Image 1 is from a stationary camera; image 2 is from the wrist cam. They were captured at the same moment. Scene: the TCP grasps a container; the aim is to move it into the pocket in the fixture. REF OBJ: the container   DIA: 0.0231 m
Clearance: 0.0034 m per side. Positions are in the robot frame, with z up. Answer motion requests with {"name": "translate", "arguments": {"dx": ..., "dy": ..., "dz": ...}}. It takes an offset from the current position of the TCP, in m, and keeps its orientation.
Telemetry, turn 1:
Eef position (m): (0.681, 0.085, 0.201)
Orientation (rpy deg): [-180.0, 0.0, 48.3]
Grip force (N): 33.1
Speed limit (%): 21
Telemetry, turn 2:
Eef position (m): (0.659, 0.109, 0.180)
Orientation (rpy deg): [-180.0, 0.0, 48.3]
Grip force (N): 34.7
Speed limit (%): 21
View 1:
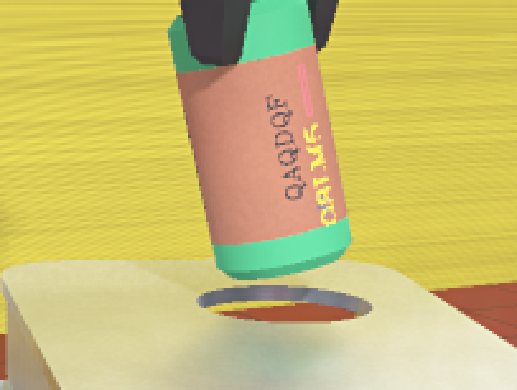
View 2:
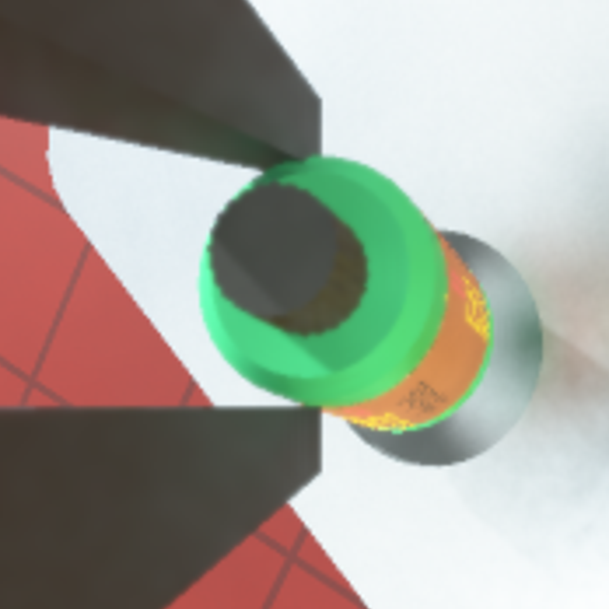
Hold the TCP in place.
{"name": "translate", "arguments": {"dx": 0.000, "dy": 0.000, "dz": 0.000}}

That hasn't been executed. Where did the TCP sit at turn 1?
(0.681, 0.085, 0.201)

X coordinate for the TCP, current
0.659 m
